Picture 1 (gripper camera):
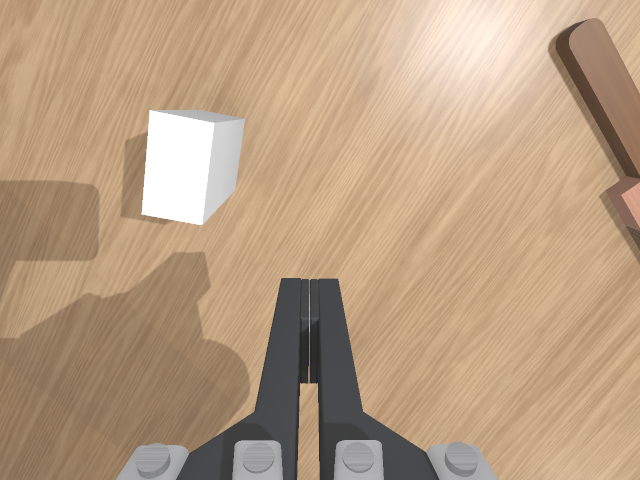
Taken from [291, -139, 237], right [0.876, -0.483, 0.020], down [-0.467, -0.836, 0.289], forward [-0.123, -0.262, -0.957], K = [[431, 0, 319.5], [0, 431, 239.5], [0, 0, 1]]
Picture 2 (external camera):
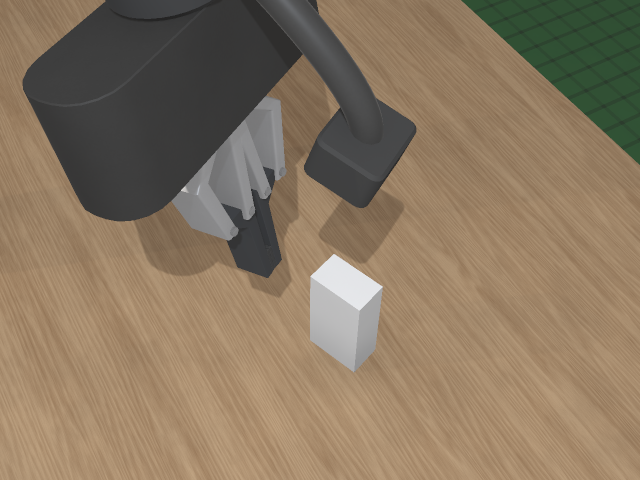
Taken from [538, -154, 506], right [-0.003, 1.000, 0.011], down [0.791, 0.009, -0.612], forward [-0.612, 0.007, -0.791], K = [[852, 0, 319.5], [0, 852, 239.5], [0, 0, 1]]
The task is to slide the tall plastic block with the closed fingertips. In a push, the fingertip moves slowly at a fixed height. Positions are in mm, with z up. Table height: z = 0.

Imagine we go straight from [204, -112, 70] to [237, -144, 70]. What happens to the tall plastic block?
It starts to tip over.
